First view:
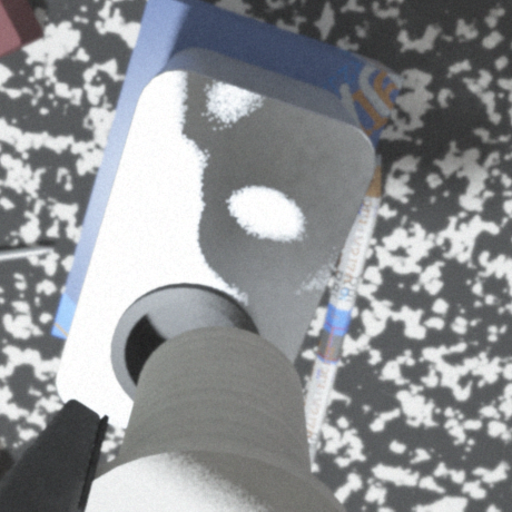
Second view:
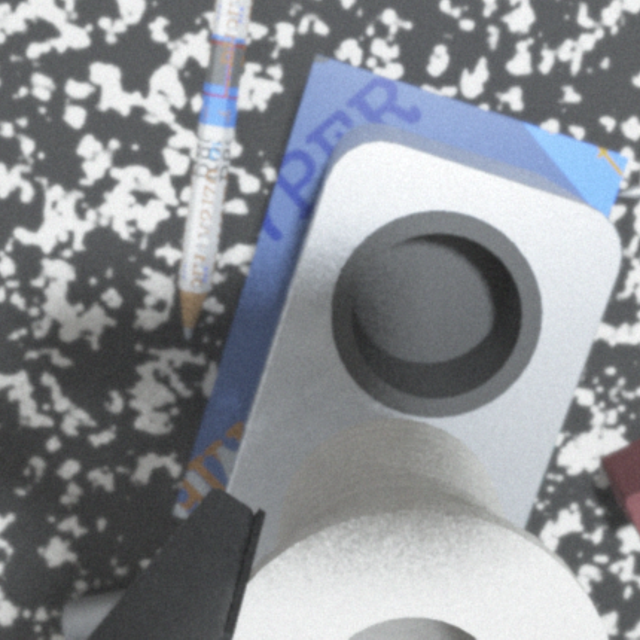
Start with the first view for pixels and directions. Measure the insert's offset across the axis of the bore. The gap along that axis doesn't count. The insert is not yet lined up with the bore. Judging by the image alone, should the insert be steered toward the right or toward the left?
Toward the left
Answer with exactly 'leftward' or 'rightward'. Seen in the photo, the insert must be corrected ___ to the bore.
leftward
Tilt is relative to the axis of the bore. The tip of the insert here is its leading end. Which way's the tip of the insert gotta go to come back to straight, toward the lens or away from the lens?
Away
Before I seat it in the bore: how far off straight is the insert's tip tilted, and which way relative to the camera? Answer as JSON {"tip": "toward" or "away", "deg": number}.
{"tip": "toward", "deg": 2}
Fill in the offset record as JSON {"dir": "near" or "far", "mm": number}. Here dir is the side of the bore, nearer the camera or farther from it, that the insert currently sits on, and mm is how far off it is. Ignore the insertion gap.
{"dir": "near", "mm": 17}
